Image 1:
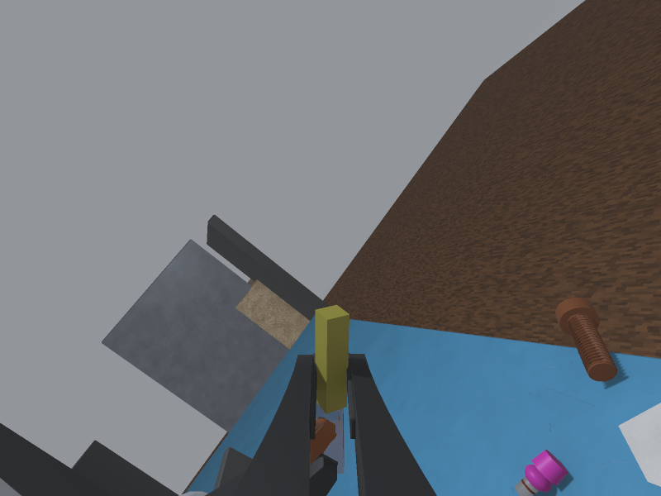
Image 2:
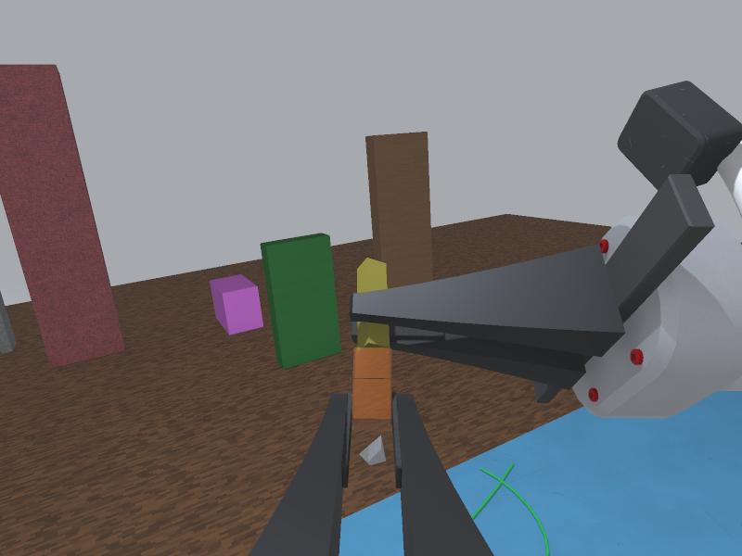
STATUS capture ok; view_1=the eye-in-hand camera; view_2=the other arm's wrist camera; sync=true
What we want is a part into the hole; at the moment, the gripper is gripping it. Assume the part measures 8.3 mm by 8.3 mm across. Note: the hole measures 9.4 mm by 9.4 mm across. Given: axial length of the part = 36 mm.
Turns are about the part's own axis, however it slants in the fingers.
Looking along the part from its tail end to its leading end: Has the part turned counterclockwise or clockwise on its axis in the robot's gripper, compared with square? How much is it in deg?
Counterclockwise, 29°
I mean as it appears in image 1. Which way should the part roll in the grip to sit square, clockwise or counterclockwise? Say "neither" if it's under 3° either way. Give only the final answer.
Clockwise
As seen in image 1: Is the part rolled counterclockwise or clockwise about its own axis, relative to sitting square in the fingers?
Counterclockwise
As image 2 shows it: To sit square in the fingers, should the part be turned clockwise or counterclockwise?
Counterclockwise
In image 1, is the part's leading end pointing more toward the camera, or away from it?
Away
